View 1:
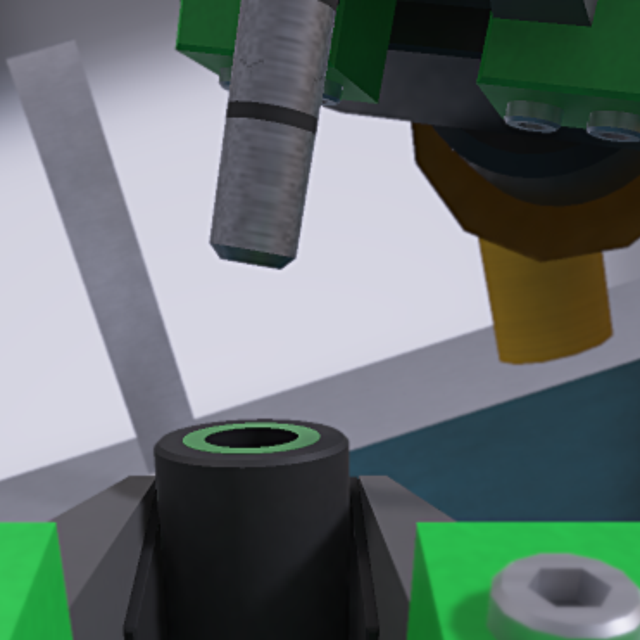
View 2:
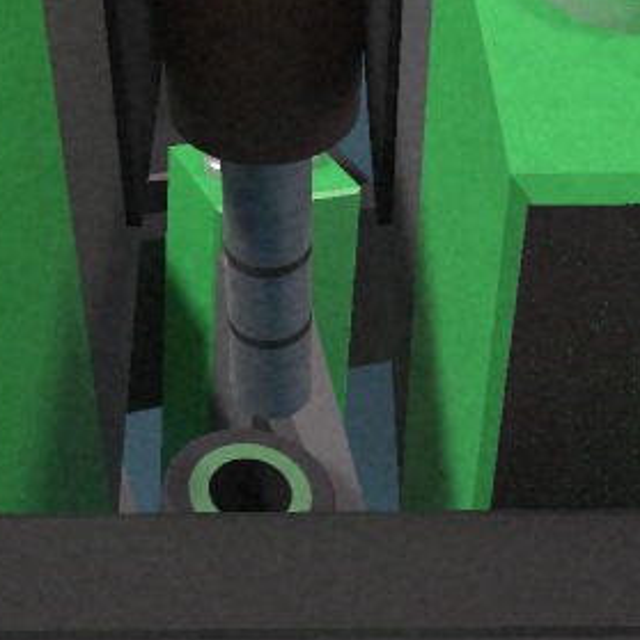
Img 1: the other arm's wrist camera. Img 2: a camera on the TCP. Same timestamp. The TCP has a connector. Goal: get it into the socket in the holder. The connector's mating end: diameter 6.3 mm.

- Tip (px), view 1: x=250, y=264
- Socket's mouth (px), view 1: x=251, y=437
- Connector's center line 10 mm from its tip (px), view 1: x=273, y=112
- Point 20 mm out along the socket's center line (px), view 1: x=240, y=144
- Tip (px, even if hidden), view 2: x=271, y=394
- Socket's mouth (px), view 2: x=250, y=491
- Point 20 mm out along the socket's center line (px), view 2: x=284, y=307
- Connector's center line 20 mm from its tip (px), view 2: x=267, y=210
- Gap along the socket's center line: 12 mm
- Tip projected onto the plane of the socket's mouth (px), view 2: x=251, y=503
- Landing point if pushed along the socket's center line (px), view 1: x=256, y=434
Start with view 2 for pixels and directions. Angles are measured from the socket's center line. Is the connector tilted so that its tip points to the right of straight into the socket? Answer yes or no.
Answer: yes
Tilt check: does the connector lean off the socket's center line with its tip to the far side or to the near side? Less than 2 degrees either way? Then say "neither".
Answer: Far side
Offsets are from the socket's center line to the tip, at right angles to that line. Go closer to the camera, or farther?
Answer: Farther.
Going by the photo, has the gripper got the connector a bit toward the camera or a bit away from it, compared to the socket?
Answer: A bit toward the camera, 1 mm.
